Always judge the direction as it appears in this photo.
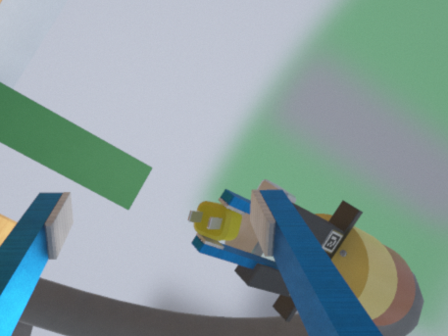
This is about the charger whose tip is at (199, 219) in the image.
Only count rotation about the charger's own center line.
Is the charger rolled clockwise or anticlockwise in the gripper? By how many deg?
18.9 degrees anticlockwise
